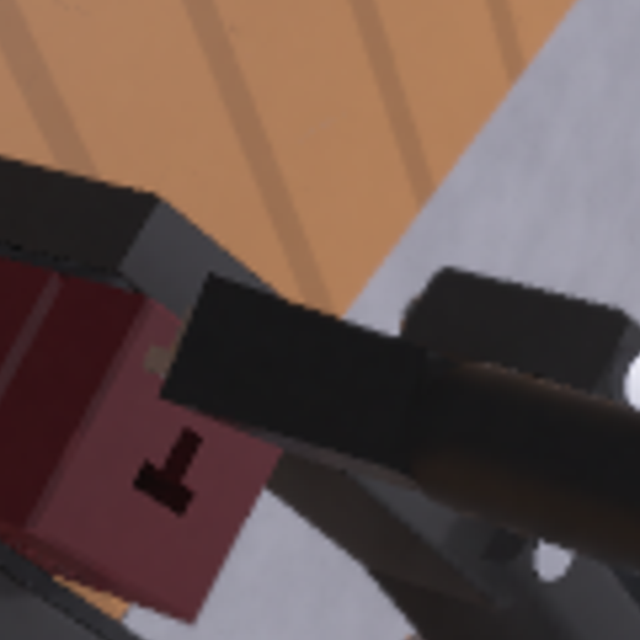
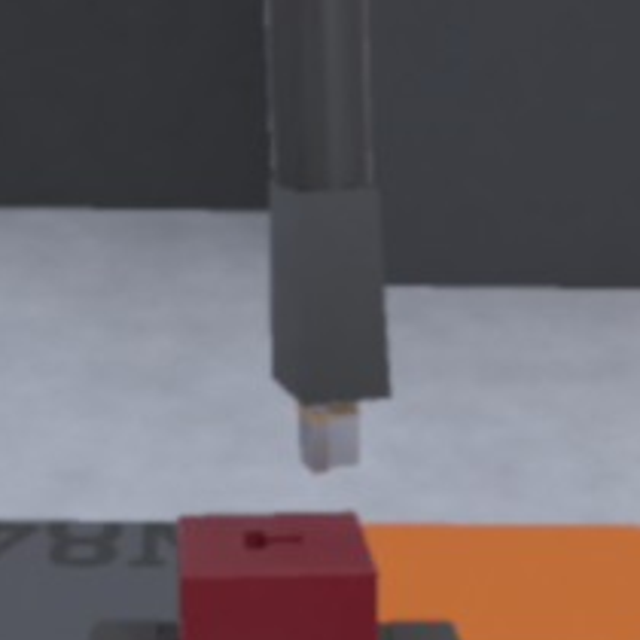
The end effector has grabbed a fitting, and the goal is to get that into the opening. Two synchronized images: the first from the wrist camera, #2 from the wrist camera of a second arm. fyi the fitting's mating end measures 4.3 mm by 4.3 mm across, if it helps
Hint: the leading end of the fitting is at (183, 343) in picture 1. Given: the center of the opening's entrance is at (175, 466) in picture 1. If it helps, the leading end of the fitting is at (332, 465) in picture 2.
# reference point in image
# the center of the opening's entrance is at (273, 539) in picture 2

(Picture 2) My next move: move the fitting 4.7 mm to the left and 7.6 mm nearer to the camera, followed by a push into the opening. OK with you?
Not yet. Tilt the fitting's back end 2° to the right, pivoting on its tip. Roll it 9° clockwise, as seen from its back end. Then make that move, and push it straight in.
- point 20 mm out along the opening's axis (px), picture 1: (424, 544)
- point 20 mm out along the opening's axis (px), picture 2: (272, 285)
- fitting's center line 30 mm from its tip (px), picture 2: (318, 86)
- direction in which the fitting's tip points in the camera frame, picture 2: [0.04, 0.95, 0.30]
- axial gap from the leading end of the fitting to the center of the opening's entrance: 3.9 mm
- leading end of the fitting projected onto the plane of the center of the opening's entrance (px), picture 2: (331, 510)
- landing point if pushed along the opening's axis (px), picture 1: (137, 331)
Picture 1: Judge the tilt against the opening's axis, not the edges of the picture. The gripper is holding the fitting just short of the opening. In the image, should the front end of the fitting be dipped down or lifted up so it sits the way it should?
down
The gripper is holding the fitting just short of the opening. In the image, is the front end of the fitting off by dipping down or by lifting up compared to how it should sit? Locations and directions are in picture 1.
up
